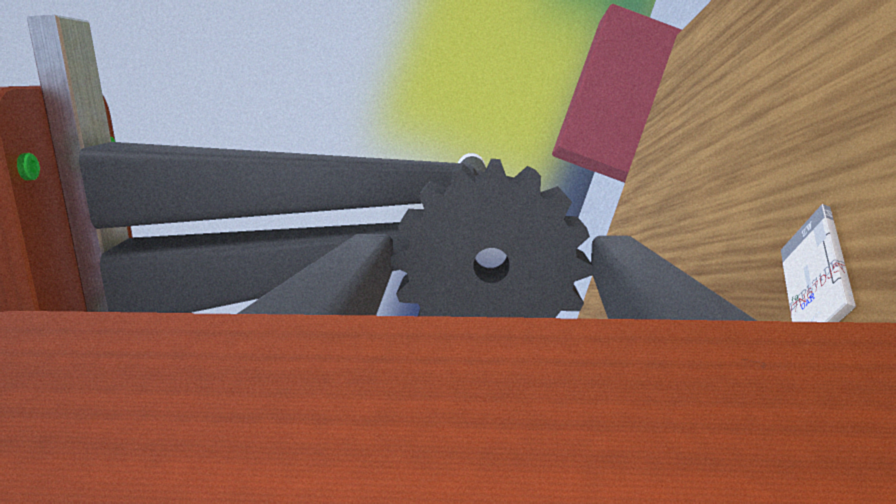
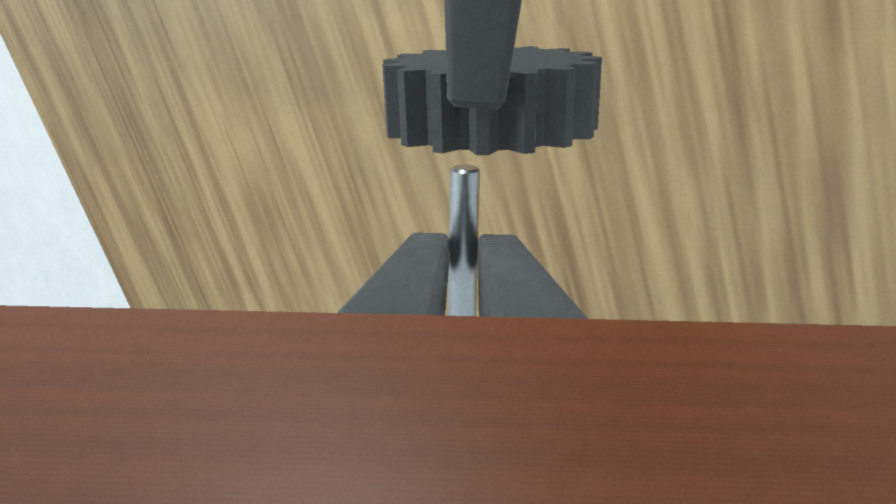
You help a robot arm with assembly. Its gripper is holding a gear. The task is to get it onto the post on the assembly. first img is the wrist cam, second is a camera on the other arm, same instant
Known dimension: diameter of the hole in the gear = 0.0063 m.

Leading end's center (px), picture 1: (490, 251)
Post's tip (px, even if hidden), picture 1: (486, 222)
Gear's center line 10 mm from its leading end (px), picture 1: (491, 263)
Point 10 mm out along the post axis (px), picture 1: (489, 234)
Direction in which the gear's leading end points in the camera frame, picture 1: [0.04, -0.22, 0.97]
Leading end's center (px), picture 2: (490, 128)
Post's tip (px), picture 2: (465, 167)
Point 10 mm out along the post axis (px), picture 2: (466, 108)
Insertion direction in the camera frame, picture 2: [-0.01, 0.94, 0.35]
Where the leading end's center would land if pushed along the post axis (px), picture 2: (489, 167)
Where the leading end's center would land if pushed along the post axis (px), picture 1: (488, 243)
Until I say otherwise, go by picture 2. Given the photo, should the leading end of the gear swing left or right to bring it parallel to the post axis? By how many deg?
Left, 2°
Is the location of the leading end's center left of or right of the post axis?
Right
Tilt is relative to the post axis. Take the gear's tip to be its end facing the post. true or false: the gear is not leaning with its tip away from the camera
false
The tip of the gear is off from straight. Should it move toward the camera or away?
toward
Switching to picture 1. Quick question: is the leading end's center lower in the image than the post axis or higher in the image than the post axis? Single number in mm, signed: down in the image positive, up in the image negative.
4.2
